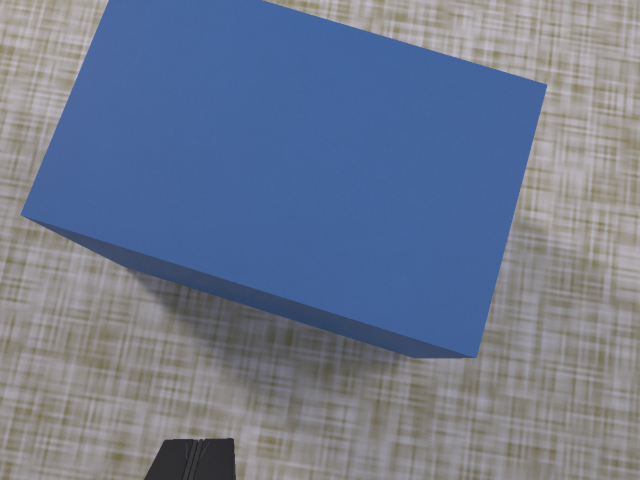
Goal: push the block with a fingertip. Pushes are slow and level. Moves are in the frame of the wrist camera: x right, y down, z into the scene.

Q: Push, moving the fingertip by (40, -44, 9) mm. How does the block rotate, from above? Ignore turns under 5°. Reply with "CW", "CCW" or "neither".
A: CCW
